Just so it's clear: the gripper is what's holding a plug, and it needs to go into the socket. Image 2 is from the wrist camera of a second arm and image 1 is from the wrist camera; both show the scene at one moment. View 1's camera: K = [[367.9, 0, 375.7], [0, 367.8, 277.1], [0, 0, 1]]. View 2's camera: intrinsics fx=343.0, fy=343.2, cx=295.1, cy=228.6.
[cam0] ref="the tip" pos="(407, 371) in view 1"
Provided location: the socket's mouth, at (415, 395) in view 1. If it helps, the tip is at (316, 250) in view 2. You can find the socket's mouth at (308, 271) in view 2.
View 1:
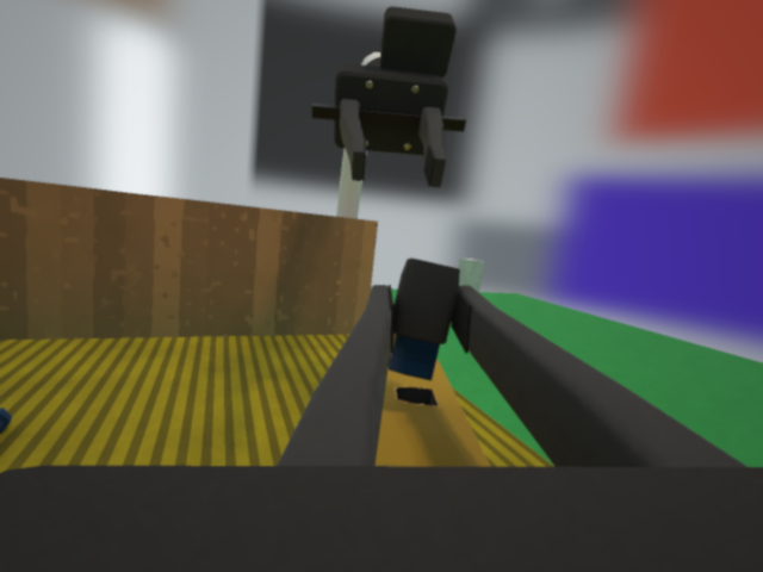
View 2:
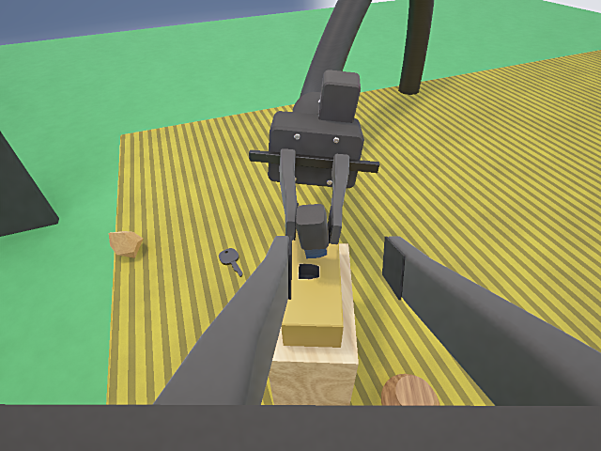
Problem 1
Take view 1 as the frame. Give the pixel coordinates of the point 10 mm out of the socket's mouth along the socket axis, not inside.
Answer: (418, 370)
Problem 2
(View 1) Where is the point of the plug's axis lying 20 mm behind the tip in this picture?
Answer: (420, 316)
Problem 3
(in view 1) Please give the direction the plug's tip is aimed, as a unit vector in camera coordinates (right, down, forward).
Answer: [-0.22, 0.97, 0.01]
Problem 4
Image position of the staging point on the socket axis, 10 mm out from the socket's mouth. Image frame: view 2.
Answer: (308, 262)
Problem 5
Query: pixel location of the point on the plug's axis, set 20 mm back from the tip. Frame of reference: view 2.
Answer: (313, 232)
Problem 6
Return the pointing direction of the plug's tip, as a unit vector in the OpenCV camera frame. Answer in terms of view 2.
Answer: [0.15, 0.63, 0.76]
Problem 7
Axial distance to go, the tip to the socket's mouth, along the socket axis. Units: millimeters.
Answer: 13.1 mm
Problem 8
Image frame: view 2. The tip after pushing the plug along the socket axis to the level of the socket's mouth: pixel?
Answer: (316, 262)
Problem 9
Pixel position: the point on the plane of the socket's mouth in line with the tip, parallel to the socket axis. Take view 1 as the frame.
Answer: (403, 405)
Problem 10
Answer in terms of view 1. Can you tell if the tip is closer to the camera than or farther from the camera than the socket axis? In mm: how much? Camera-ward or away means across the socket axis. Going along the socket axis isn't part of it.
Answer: 9.8 mm closer
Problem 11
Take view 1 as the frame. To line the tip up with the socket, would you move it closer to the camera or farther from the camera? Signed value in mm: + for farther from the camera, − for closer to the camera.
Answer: 9.8
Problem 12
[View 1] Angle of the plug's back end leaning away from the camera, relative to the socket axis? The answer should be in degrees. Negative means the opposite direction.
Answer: 8.3
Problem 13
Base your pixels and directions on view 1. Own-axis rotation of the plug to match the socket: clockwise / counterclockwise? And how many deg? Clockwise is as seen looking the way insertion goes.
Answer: 0.0 deg
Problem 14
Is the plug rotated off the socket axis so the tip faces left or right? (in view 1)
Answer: left
